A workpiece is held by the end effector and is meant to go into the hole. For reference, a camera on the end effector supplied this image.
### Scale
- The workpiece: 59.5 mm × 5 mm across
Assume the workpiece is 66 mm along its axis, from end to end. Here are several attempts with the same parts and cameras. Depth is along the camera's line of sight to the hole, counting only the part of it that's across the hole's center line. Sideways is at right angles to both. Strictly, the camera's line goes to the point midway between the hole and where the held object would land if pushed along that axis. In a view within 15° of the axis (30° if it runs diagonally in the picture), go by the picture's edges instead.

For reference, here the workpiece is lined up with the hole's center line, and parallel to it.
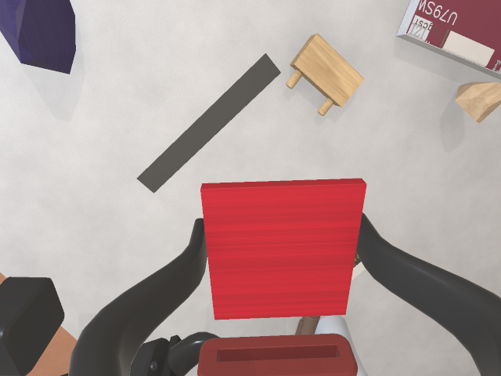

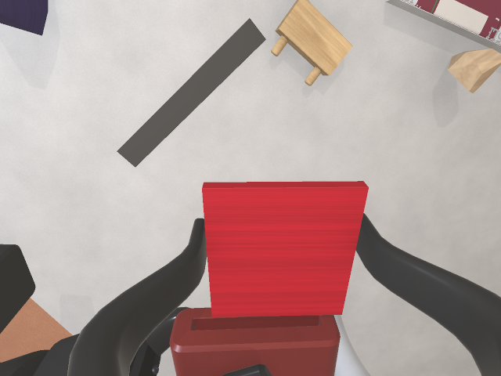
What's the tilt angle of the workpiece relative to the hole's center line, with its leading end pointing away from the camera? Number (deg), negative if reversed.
1

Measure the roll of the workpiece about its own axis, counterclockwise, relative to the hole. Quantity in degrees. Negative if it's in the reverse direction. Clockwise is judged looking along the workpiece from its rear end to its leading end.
0

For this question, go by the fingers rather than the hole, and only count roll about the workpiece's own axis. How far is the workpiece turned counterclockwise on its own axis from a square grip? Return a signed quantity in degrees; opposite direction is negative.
0
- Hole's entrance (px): (256, 321)
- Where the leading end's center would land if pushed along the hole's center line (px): (276, 321)
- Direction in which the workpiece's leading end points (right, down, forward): [-0.01, 0.89, 0.46]
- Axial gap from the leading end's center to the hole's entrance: 0.006 m

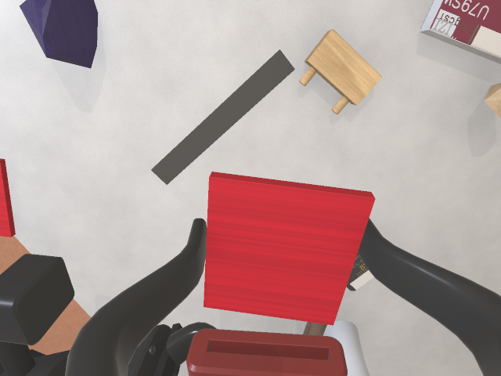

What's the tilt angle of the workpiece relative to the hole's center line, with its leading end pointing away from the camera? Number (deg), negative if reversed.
0

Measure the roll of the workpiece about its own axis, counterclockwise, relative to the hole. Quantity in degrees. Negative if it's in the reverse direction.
0

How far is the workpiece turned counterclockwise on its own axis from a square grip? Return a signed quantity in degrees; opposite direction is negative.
-6
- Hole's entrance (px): (268, 349)
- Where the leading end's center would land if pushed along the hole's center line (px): (268, 349)
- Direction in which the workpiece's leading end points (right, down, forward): [-0.10, 0.89, 0.45]
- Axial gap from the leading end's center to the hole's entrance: 0.026 m

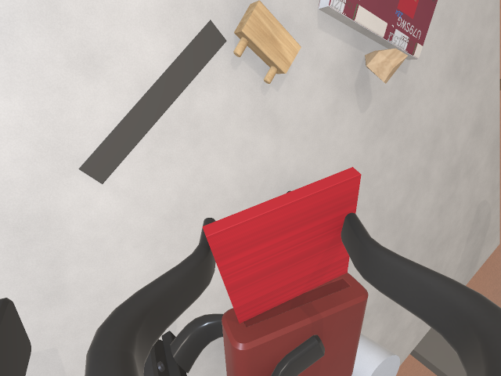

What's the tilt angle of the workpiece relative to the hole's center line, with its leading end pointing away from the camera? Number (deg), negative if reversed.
17

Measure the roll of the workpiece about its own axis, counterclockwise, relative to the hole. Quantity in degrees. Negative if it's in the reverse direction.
-3

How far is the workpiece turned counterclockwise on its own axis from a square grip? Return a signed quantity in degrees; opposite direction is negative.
20
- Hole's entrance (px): (299, 300)
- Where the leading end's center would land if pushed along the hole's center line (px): (292, 303)
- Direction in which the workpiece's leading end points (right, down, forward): [0.14, 0.73, 0.67]
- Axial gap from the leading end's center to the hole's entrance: 0.007 m

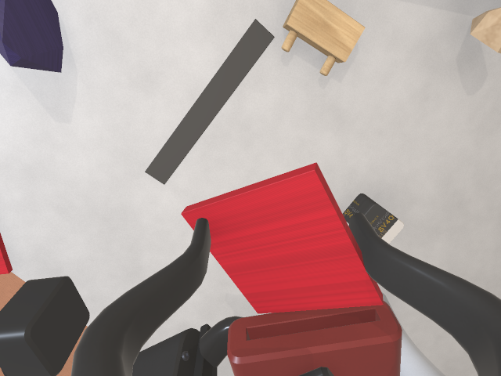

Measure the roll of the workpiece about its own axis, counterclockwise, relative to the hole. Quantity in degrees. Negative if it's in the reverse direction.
-21

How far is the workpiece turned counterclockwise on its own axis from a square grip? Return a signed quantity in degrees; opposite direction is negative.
-21
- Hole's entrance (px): (311, 323)
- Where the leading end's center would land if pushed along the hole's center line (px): (316, 320)
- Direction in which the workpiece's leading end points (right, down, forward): [0.49, 0.78, 0.38]
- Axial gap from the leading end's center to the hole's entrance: 0.010 m

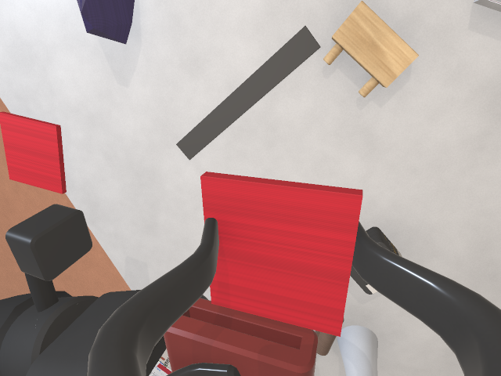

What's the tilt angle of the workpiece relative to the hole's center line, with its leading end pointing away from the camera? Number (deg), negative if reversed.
-2

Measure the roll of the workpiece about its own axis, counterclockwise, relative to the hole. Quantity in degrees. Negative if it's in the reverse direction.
1

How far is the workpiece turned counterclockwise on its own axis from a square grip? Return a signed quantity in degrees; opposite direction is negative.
-20
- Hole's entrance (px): (239, 325)
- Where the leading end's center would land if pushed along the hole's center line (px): (272, 334)
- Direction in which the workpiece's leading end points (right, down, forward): [0.01, 0.91, 0.41]
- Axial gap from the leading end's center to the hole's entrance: 0.013 m

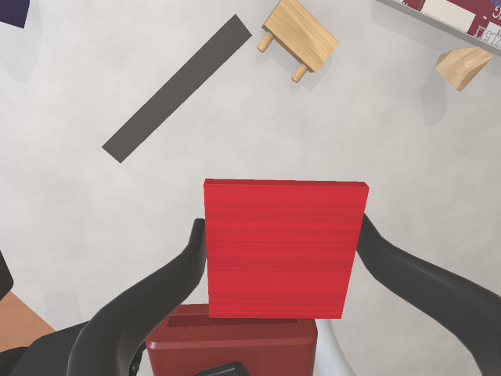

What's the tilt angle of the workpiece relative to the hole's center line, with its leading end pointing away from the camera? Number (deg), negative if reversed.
-1

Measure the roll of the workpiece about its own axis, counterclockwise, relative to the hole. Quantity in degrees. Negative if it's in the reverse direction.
-1

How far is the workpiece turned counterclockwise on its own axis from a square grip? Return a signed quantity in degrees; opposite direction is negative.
-1
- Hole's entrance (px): (234, 318)
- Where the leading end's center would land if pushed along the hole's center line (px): (274, 319)
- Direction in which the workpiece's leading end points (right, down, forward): [-0.03, 0.90, 0.43]
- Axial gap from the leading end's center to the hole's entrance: 0.004 m

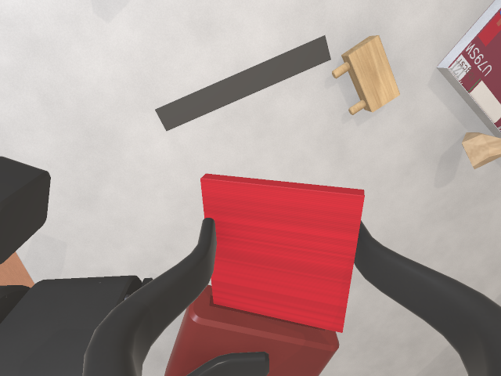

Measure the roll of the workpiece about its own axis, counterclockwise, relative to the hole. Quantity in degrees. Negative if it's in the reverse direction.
-18

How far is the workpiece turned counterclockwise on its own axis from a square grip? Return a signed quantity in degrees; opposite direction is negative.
-18
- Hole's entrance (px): (269, 313)
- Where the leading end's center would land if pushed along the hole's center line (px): (267, 328)
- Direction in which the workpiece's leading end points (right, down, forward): [0.02, 0.90, 0.44]
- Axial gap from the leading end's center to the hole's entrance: 0.010 m
